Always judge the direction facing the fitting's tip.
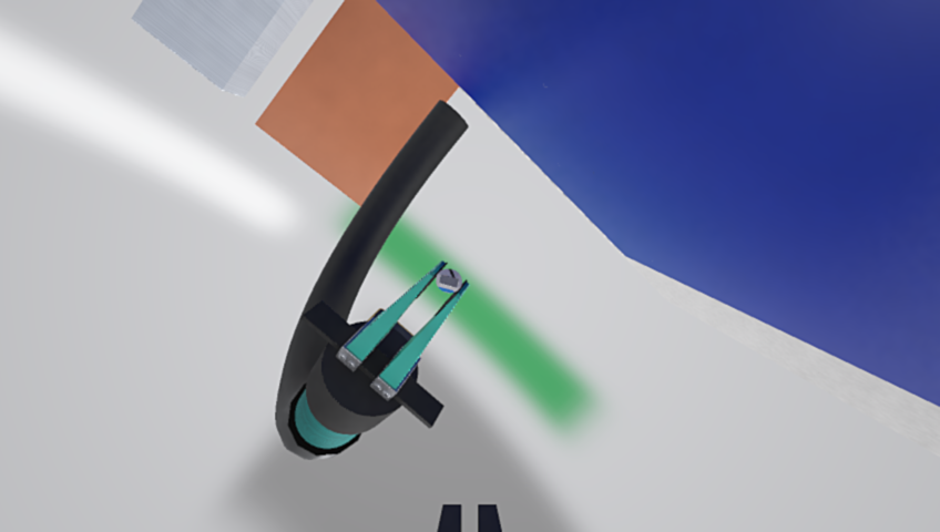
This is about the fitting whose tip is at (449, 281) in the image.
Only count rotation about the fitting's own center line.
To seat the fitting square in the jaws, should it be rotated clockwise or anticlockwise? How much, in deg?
Clockwise, 26 degrees
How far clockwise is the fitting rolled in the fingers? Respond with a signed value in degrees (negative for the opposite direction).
-26
